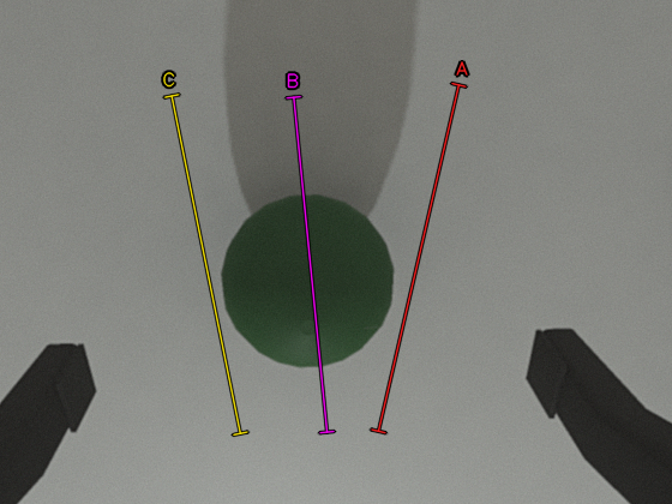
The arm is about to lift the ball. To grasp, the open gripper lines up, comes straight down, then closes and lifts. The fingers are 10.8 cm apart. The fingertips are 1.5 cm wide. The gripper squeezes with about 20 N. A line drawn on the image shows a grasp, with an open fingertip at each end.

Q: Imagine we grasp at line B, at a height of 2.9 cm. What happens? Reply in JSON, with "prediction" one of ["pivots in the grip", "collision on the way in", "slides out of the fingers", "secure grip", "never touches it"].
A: {"prediction": "secure grip"}
